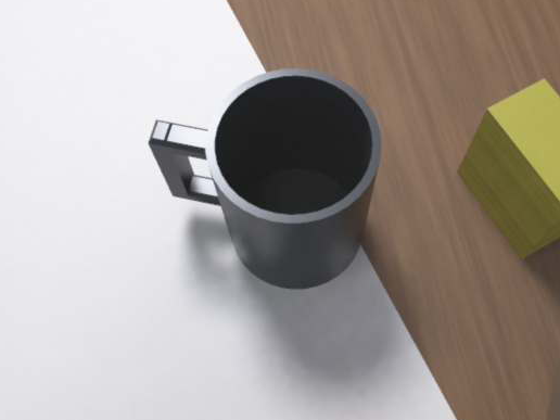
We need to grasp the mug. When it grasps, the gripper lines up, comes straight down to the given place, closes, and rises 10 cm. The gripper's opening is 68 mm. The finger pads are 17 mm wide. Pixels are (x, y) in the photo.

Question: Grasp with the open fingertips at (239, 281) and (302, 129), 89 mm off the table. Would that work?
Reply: No
